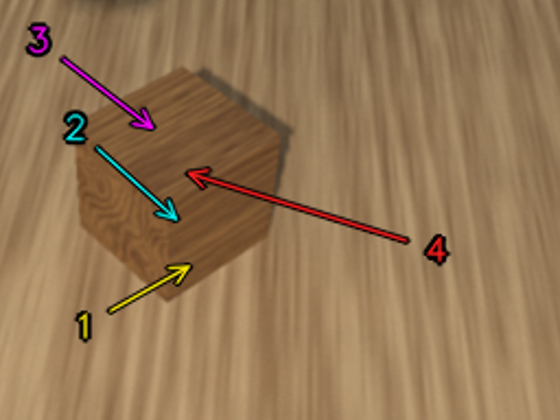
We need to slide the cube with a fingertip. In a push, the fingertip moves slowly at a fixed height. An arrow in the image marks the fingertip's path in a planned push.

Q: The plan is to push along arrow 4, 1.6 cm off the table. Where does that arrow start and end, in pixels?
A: From [406, 240] to [189, 173]

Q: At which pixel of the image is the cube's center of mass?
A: [174, 182]

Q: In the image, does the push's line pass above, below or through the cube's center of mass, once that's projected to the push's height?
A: Above it

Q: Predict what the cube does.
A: It slides, and turns counterclockwise by about 45° (seen from above).
